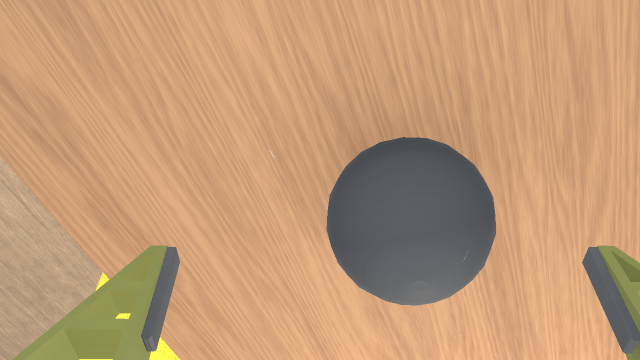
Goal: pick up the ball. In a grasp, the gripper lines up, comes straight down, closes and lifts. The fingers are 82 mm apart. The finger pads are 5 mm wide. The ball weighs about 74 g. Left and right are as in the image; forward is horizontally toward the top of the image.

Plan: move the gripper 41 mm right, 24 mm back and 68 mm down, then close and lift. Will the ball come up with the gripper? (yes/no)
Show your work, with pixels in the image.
Open fingertips: (359, 146) and (615, 145)
Their height above the table: 36 mm
Way in: clear.
Between the pads: nothing. They close 6 mm to the side of it.
Answer: no
